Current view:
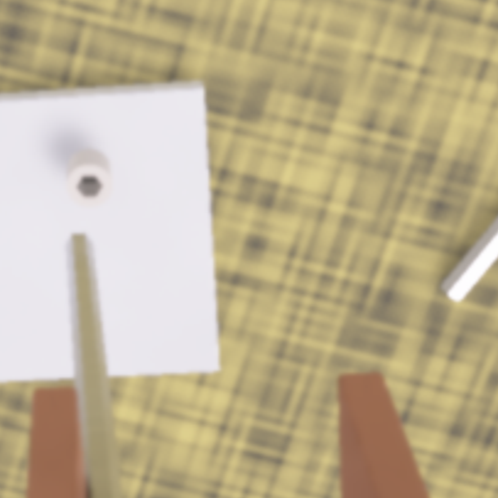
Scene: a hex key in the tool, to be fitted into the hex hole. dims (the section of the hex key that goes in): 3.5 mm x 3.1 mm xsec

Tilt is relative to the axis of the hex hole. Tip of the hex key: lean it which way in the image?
Right

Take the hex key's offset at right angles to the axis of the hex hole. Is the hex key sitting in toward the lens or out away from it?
in

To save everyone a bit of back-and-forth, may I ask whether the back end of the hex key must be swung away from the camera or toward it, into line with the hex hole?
Away

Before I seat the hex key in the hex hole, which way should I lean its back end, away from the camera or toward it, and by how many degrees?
Away from the camera, by 2.4 degrees.

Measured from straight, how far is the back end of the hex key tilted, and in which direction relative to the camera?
2.4°, toward the camera

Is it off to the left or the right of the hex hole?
left

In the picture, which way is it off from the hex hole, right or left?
left
